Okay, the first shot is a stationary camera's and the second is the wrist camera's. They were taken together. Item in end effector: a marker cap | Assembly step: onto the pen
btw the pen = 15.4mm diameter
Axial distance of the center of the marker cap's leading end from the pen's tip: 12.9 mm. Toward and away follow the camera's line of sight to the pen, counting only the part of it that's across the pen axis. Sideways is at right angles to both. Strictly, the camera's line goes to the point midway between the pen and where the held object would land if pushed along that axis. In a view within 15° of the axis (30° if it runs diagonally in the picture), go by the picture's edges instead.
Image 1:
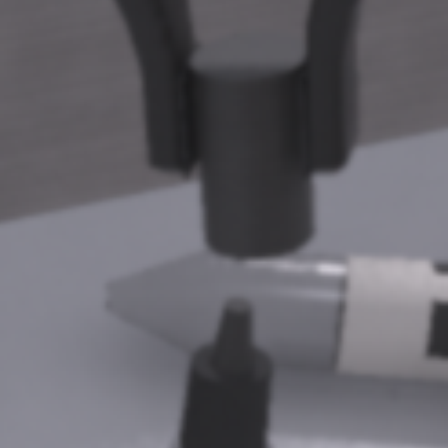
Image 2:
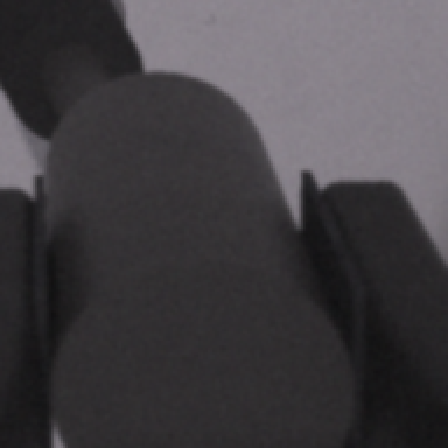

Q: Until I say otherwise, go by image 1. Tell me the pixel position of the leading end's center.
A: (259, 235)
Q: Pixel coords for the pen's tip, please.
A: (238, 304)
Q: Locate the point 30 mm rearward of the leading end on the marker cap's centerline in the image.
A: (249, 61)
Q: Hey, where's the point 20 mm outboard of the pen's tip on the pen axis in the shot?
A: (250, 194)
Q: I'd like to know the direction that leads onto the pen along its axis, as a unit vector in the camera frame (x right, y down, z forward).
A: [0.01, 0.79, 0.61]
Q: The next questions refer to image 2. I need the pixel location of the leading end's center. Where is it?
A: (155, 173)
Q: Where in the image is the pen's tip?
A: (98, 122)
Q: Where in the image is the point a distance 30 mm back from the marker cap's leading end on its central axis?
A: (199, 387)
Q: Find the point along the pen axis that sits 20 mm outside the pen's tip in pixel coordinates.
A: (150, 218)
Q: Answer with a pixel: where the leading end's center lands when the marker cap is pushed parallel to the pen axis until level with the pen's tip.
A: (121, 115)
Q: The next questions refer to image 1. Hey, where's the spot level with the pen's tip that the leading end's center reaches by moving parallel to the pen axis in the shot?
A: (251, 305)
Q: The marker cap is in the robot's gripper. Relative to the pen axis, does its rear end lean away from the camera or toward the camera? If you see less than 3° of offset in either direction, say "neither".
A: neither
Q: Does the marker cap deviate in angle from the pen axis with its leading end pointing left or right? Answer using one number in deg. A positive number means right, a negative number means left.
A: 9
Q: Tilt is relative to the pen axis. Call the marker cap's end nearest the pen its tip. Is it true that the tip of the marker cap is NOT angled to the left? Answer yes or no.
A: yes
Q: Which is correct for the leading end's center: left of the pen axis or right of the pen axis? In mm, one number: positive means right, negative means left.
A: 2
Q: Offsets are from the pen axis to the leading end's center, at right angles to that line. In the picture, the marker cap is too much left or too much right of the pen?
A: Too much right
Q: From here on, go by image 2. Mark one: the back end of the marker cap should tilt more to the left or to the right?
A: right
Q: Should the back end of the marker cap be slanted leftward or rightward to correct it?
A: It should be slanted rightward.
